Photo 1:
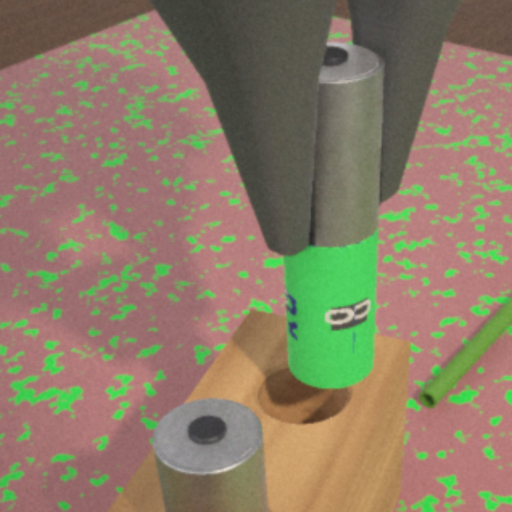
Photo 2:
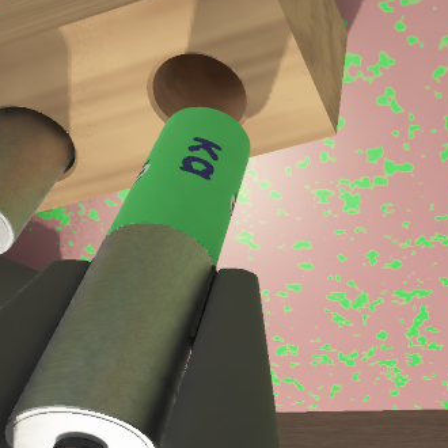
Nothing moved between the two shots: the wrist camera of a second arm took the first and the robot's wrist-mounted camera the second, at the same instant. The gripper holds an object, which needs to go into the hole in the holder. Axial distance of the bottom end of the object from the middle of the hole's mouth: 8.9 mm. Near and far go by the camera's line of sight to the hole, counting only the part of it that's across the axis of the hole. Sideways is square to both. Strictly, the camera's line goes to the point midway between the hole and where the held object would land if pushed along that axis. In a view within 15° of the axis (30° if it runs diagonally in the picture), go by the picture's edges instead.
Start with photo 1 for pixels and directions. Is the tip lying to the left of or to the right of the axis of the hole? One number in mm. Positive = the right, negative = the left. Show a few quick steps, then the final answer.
Tip at (331, 362), hole at (302, 390)
Gap along the axis ≈ 8.9 mm
Pushed straight in, it lands at (331, 393)
Its miss has a component of 28.3 px to the right
Scale that way ≈ 4.53 px/mm
Offset = 28.3 / 4.53 = 6.2 mm
So: 6.2
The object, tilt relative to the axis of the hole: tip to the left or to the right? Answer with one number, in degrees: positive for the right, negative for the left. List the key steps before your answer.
Tip at (331, 362)
50 mm back along its center line: (329, 144)
If it were straight, that would be at (329, 144)
The difference has a component of 0.0 px to the left
At about 5.63 px/mm, that's 0.0 / 5.63 = 0.0 mm
Its back end leans asin(0.0 / 50) = 0° that way
So: 0
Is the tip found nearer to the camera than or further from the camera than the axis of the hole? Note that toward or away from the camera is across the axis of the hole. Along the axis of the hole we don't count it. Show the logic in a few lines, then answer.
Photo 1: tip at (331, 362), hole at (302, 390)
Photo 2: tip at (207, 143), hole at (199, 97)
Let g be the gap along the axis, d the offset away from photo 1's camera, and s the offset to the right in photo 1
s ≈ 6.2 mm
In photo 1 it looks 5.9 mm out along the axis: 0.76 g + 0.65 d - 0.01 s = 5.9
In photo 2 it looks 7.9 mm out along the axis: 0.57 g - 0.76 d + 0.3 s = 7.9
Solving: g = 8.9 mm, d = -1.3 mm
So: nearer
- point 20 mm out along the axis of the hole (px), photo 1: (300, 317)
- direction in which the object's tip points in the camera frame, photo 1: [-0.01, 0.76, 0.65]
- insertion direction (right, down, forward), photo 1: [-0.01, 0.76, 0.65]
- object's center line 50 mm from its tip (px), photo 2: (124, 345)
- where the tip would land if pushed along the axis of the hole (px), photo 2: (216, 119)
